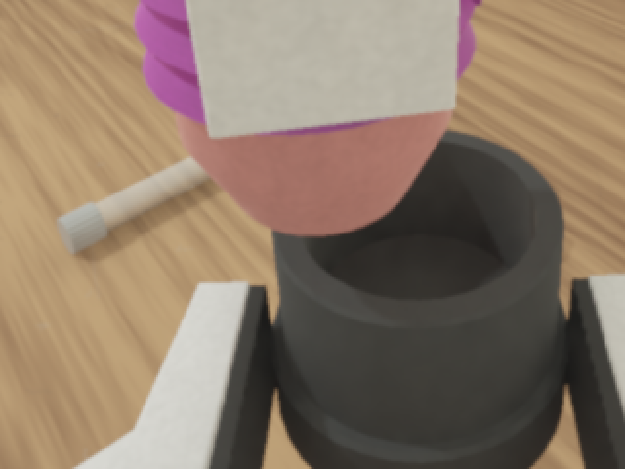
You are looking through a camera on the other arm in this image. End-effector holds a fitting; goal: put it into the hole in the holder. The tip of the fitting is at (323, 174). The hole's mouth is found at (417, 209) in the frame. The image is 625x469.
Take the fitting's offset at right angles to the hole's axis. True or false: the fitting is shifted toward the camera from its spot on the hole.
True
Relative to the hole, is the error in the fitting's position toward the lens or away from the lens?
Toward the lens
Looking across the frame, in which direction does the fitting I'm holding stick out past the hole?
To the left.
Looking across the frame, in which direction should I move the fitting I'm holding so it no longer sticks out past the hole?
To the right.
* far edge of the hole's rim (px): (409, 140)
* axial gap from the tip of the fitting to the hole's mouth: 8.4 mm
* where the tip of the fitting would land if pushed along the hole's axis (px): (329, 244)
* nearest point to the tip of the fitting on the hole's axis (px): (416, 141)
